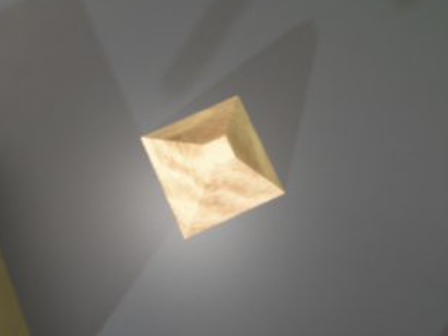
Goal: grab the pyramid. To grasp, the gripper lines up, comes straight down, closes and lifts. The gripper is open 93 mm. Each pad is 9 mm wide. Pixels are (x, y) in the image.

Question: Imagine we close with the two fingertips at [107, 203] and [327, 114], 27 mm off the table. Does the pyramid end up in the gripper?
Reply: Yes.
